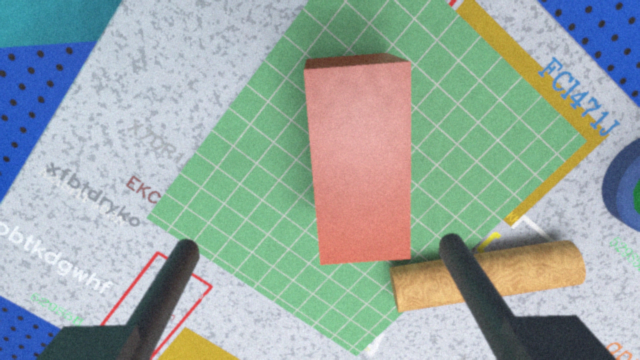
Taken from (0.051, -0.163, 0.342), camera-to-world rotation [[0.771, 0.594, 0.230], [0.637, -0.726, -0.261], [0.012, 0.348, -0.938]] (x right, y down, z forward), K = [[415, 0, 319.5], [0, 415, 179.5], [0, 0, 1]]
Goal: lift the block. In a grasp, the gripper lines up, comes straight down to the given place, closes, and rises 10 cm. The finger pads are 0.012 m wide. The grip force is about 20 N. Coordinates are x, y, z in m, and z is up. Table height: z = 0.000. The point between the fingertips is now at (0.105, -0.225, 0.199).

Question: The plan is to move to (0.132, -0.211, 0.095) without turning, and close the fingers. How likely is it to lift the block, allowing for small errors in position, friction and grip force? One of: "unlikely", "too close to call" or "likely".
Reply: unlikely
